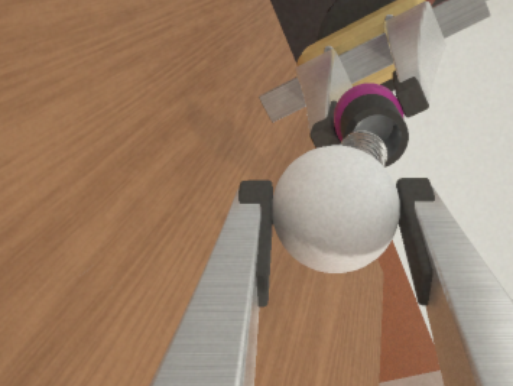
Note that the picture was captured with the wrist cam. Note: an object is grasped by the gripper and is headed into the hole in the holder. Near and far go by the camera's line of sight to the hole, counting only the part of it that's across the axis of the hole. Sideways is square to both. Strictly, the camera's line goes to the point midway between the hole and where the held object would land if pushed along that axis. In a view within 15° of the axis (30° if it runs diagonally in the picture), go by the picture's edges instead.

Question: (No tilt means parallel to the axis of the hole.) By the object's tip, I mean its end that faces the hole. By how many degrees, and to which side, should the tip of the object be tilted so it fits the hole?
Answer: 19° to the left
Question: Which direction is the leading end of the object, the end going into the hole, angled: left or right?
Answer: right
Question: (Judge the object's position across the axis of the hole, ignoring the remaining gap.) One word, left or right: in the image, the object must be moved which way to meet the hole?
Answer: right
